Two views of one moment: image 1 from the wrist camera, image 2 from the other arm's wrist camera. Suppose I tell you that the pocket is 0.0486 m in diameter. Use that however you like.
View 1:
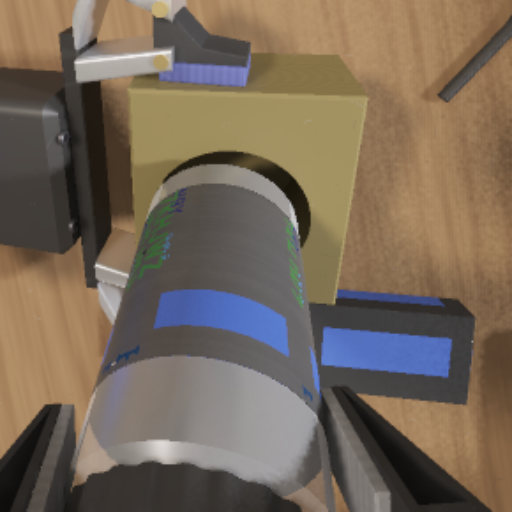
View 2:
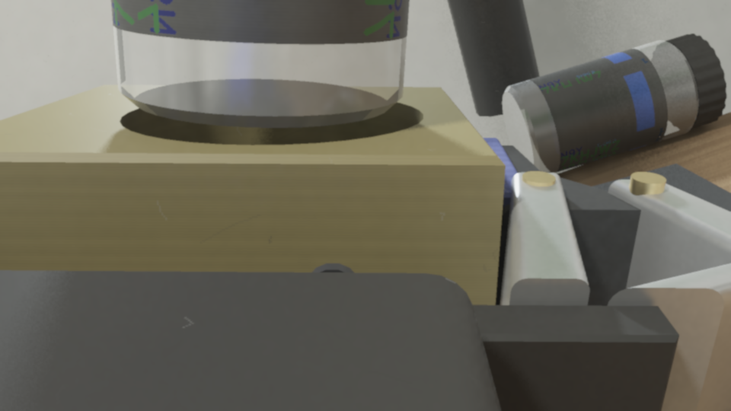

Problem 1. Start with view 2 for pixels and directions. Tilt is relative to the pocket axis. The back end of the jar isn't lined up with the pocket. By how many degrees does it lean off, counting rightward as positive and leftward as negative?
+2°
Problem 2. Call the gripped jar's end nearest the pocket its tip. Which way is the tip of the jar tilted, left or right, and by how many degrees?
Left, 2 degrees
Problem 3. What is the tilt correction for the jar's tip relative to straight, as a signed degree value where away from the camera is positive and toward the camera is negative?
-2°
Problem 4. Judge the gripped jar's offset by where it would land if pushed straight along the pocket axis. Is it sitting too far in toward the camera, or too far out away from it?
Too far in toward the camera
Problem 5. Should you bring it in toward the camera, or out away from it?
Out away from it
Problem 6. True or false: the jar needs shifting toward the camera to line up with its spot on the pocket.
False
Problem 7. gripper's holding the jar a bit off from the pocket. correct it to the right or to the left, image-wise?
to the right
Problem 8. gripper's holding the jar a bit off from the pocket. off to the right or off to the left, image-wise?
to the left
